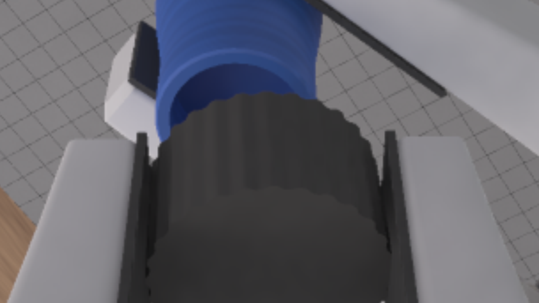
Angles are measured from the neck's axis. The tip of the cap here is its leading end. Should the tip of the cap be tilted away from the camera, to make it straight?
Yes
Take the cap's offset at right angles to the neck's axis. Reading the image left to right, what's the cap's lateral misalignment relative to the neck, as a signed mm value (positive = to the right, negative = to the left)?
+3.1 mm
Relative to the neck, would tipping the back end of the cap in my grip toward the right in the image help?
No
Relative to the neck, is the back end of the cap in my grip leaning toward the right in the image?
Yes
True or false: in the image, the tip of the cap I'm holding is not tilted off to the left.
False
